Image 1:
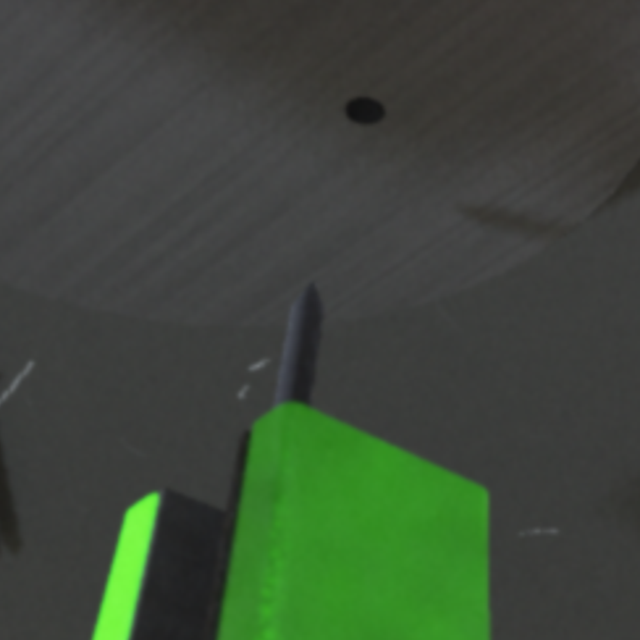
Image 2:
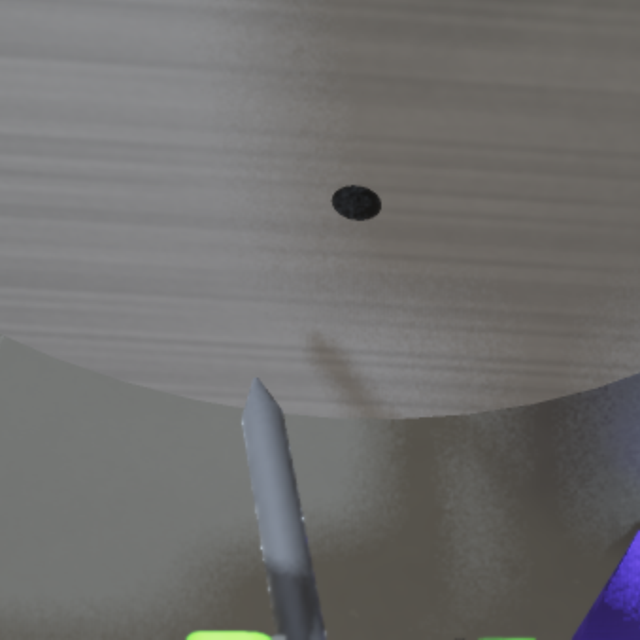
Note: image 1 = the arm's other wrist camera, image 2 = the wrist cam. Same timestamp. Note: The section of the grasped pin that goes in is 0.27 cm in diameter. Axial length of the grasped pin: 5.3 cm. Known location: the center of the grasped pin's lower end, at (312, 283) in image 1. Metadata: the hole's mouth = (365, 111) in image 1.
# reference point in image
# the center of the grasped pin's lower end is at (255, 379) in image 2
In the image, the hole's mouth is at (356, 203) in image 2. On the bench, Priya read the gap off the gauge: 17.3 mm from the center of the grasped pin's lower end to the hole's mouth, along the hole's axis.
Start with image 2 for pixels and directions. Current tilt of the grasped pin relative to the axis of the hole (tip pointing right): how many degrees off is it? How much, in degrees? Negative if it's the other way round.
-14
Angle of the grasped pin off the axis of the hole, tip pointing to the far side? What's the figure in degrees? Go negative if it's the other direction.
15
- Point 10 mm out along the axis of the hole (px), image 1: (354, 193)
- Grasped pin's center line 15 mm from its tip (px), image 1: (294, 392)
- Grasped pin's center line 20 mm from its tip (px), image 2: (293, 592)
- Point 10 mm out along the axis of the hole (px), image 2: (337, 302)
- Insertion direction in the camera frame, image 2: [-0.01, -0.68, 0.74]
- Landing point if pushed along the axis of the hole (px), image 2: (297, 199)
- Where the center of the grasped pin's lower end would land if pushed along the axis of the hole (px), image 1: (334, 134)
